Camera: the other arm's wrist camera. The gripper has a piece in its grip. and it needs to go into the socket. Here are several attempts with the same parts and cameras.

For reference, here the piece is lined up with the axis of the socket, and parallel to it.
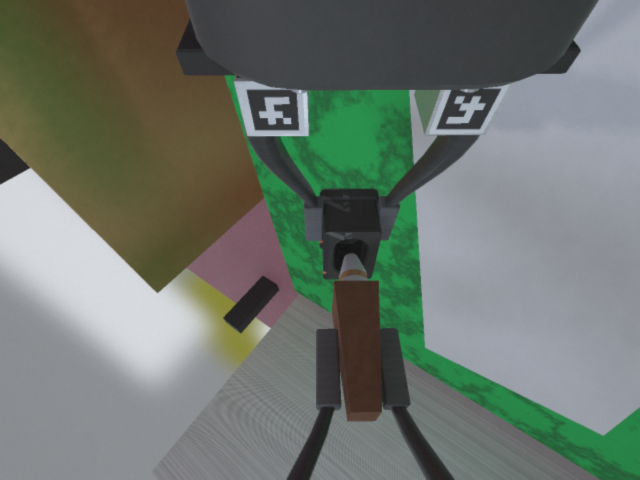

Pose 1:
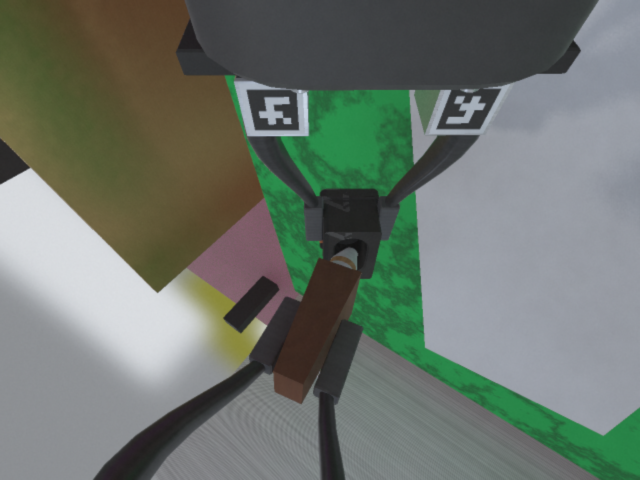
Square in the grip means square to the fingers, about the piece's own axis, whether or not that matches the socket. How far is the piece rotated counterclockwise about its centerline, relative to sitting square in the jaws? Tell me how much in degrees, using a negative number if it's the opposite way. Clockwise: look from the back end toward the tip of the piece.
2
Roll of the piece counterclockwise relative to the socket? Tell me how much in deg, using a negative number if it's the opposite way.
-3
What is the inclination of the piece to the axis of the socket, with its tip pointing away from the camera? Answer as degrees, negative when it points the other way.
13
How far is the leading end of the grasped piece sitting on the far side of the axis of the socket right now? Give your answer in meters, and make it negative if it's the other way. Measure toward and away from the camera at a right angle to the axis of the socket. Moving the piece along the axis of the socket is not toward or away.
-0.0025

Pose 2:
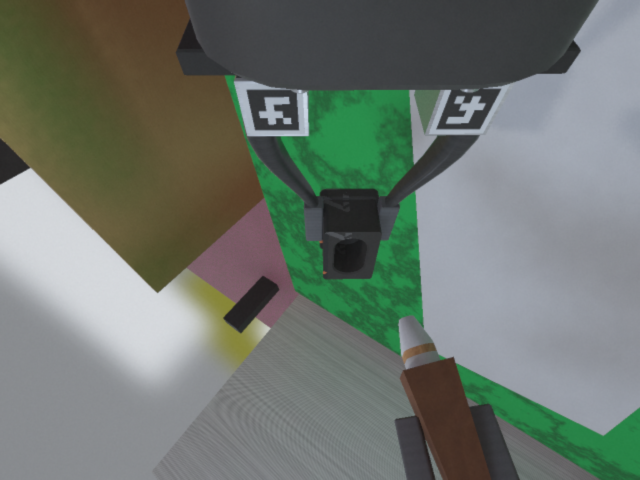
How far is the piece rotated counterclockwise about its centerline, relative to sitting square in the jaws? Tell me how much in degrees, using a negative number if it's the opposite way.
-11
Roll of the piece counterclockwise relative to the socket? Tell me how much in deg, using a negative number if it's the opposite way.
11
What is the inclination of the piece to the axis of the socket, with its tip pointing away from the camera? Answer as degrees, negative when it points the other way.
-10
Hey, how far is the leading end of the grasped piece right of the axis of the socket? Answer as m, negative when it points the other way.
0.0186
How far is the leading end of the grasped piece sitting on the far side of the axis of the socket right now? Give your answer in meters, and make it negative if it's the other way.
0.0045
